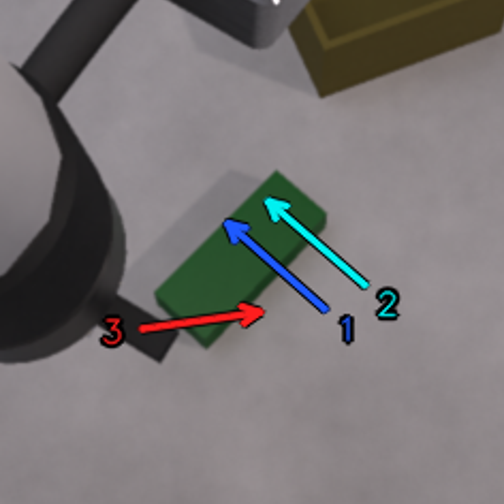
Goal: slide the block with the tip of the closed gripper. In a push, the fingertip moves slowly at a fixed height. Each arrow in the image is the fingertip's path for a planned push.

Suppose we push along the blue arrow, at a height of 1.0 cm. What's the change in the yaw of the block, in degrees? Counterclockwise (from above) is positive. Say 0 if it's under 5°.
38
